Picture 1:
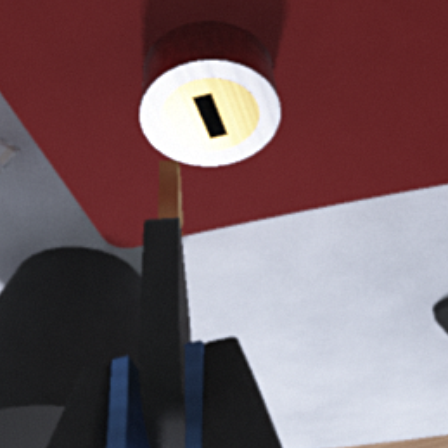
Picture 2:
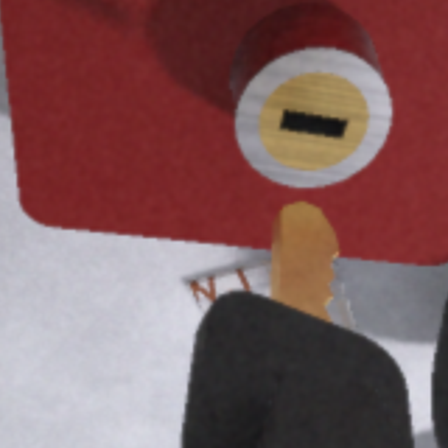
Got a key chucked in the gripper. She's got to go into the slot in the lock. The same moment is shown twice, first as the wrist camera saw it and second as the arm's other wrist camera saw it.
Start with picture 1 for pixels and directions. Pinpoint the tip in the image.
[171, 170]

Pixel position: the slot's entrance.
[210, 116]

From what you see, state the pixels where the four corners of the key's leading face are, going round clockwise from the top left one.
[161, 164], [179, 163], [180, 177], [163, 178]

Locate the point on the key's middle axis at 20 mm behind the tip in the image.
[171, 281]

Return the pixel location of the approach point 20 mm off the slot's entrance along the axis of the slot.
[216, 225]

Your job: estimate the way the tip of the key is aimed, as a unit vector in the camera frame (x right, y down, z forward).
[0.00, -0.78, 0.62]

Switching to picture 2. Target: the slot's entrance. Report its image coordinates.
[314, 124]

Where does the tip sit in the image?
[306, 211]

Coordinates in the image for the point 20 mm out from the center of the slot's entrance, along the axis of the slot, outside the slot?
[337, 238]

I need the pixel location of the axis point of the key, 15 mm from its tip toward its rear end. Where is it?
[306, 297]

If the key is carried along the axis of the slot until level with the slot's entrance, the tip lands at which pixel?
[297, 160]

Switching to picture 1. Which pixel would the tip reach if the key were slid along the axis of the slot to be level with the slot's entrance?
[171, 122]

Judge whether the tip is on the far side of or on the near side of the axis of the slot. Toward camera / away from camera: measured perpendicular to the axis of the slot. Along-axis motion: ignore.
far side

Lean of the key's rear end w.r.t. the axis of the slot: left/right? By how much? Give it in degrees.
0 degrees

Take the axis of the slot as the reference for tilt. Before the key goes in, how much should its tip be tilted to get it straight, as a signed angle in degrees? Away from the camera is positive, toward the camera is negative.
-8°

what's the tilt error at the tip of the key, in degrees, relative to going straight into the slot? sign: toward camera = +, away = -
-8°

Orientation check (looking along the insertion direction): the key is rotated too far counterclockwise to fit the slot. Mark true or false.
False

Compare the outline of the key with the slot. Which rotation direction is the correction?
Counterclockwise

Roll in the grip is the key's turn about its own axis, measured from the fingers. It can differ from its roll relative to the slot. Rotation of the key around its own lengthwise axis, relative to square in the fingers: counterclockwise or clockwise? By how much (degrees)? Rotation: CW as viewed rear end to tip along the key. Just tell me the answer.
15 degrees clockwise

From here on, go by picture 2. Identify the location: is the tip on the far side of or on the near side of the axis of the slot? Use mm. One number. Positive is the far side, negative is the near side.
4.8

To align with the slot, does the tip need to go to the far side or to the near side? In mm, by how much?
4.8 mm to the near side

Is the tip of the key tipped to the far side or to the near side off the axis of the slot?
far side
